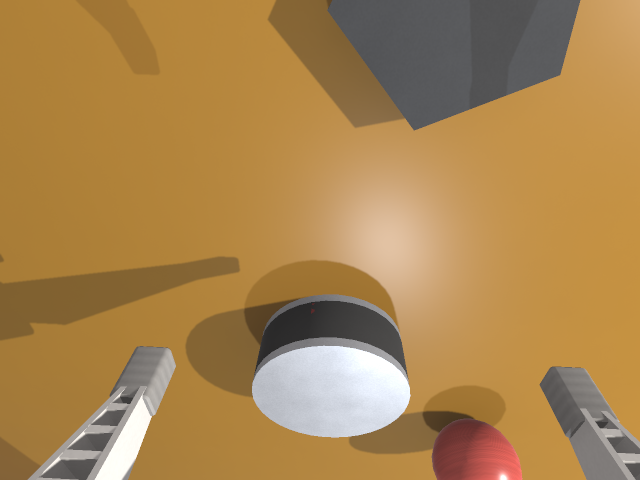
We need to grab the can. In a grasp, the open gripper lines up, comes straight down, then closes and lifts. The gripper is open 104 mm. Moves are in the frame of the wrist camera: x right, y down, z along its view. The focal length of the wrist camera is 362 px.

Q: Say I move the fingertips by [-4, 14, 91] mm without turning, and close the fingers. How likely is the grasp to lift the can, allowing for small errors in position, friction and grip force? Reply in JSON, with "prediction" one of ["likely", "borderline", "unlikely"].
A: {"prediction": "unlikely"}

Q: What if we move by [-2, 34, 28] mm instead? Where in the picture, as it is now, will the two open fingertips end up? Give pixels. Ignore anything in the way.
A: [200, 427] and [489, 442]

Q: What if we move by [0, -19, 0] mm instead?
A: [174, 291] and [543, 308]
